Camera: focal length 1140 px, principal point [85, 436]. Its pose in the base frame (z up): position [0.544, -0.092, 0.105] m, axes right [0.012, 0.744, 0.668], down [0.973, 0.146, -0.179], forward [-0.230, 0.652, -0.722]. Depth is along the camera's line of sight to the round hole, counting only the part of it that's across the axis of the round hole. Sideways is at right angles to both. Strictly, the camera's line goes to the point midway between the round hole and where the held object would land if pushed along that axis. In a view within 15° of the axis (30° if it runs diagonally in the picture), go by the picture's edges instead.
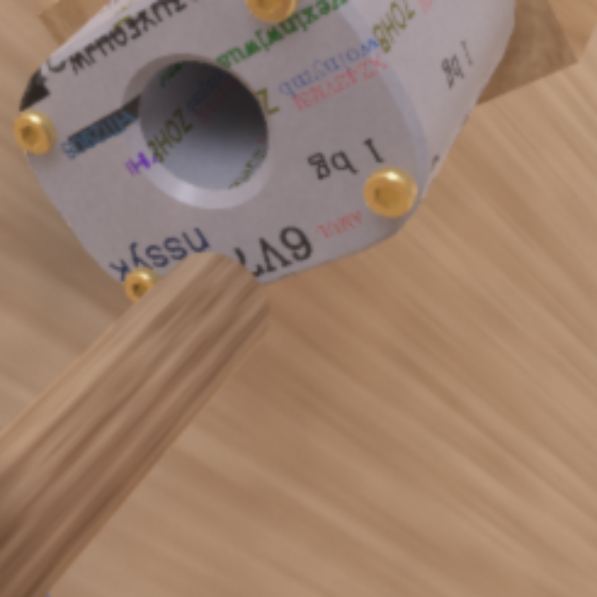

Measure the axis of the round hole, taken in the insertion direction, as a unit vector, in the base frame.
[-0.76, 0.64, 0.00]
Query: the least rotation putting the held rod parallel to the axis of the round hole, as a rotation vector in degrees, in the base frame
[2, 2, 7]
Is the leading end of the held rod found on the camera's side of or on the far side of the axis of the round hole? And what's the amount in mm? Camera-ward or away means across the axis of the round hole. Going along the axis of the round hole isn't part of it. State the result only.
far side, 16 mm
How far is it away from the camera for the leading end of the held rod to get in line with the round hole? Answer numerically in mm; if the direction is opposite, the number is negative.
-16
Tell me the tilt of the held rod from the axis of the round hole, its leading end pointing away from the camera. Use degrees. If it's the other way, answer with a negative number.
5
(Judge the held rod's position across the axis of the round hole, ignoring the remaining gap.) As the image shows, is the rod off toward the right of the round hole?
Yes
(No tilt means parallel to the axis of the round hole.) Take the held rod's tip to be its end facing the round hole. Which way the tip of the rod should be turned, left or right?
It should be turned to the left.
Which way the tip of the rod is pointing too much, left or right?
It points too much to the right.
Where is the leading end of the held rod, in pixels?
[217, 303]
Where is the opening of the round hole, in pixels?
[196, 134]
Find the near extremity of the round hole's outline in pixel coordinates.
[230, 83]
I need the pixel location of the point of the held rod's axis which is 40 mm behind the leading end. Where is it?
[17, 518]
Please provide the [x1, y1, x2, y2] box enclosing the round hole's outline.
[132, 67, 263, 197]
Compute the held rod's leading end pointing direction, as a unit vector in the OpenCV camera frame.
[0.51, -0.54, 0.66]
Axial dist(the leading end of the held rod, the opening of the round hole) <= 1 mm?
yes
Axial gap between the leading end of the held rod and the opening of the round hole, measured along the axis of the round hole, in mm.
1 mm
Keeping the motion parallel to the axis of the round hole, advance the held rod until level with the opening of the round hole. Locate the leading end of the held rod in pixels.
[220, 299]
